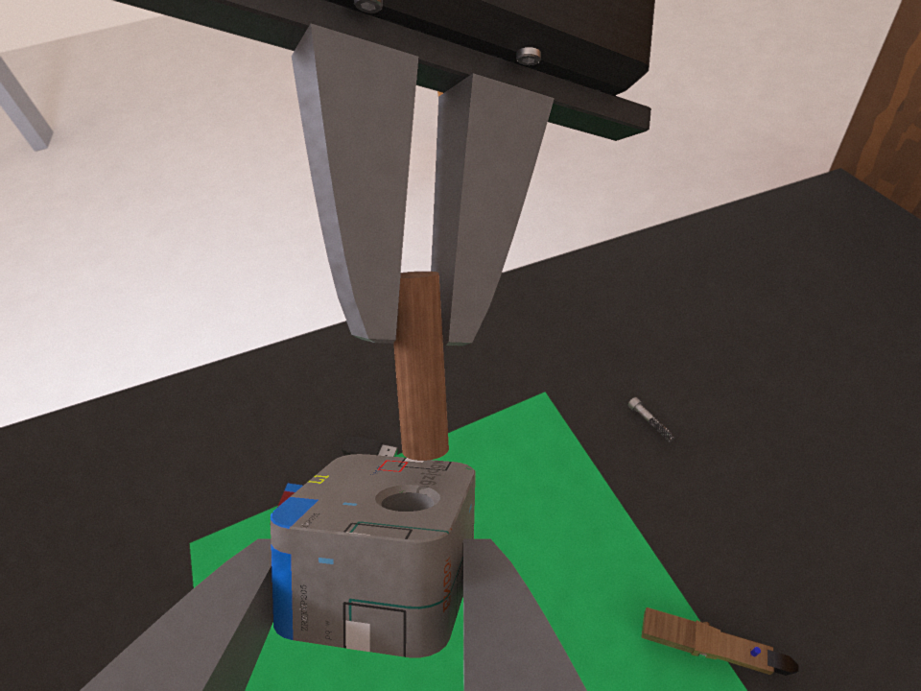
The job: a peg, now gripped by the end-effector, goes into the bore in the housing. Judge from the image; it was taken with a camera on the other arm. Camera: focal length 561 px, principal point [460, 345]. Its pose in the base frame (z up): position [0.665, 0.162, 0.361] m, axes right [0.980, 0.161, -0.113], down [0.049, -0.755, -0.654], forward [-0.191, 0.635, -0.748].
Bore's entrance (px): [407, 497]
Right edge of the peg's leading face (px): [448, 448]
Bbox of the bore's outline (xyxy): [381, 487, 434, 508]
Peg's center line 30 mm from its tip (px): [416, 317]
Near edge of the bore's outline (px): [407, 508]
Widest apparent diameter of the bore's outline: 53 px
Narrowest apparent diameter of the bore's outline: 22 px
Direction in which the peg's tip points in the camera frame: [0.05, 0.96, 0.26]
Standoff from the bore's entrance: 5.5 mm
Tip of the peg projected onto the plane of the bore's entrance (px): [425, 473]
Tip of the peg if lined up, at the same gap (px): [408, 471]

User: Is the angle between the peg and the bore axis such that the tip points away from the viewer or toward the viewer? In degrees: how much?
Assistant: Away, 6°

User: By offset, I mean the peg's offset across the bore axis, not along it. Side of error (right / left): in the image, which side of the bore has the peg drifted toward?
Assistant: Right

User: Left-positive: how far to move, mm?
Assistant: 3.6 mm

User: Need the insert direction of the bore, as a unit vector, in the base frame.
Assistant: [0.00, -0.66, -0.75]

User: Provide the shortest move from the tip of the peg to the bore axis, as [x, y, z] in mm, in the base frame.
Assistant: [-0.1, -10.0, 8.7]

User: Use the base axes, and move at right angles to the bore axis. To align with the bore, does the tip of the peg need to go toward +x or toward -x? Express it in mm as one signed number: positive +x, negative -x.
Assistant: -0.1

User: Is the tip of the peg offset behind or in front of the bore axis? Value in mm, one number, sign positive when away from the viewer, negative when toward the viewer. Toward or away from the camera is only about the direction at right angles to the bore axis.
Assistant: 12.8

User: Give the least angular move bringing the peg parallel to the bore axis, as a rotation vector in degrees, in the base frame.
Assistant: [-7, 2, -2]

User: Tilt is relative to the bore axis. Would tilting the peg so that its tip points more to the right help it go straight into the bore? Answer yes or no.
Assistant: no

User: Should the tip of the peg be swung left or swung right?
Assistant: It should be swung left.
